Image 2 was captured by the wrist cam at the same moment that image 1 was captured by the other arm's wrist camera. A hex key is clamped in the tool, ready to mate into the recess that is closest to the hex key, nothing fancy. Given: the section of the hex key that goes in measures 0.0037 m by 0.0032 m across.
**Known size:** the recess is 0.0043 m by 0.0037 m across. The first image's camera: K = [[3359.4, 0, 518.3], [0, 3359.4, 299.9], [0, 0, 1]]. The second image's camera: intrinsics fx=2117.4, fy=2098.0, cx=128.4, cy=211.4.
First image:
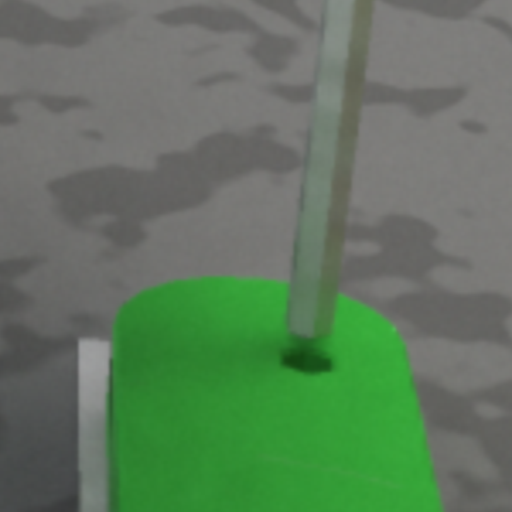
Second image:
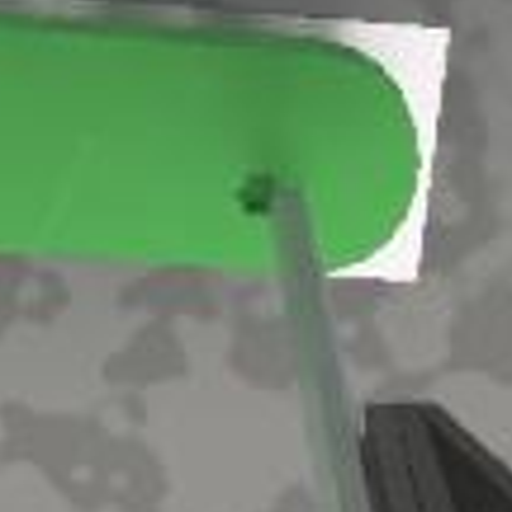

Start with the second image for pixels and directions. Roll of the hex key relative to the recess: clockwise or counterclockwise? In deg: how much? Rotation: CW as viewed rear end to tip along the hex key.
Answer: Can't tell exactly from this view: probably between 5 deg clockwise and 23 deg counterclockwise. I'd look again from closer, or from another side.
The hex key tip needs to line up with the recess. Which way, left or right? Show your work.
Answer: Tip at (288, 202), recess at (259, 196)
Gap along the axis ≈ 1.2 mm
Pushed straight in, it lands at (287, 198)
Its miss has a component of 27.0 px right
Scale that way ≈ 10.75 px/mm
Offset = 27.0 / 10.75 = 2.5 mm
Answer: left
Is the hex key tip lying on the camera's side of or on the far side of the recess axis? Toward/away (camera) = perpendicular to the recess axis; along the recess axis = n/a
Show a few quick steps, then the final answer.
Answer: The second image: tip at (288, 202), recess at (259, 196)
The first image: tip at (308, 330), recess at (308, 360)
Let g be the gap along the axis, d the offset away from the second image's camera, and s the offset to the right in the second image
s ≈ 2.5 mm
In the second image it looks 1.0 mm out along the axis: 0.3 g + 0.95 d - 0.02 s = 1.0
In the first image it looks 2.2 mm out along the axis: 0.91 g + 0.16 d + 0.38 s = 2.2
Solving: g = 1.2 mm, d = 0.7 mm
Answer: far side
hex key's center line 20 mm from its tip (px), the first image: (340, 72)
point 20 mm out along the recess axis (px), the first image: (340, 101)
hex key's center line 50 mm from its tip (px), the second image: (330, 413)
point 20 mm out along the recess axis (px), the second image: (270, 265)
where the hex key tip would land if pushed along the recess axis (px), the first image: (306, 345)
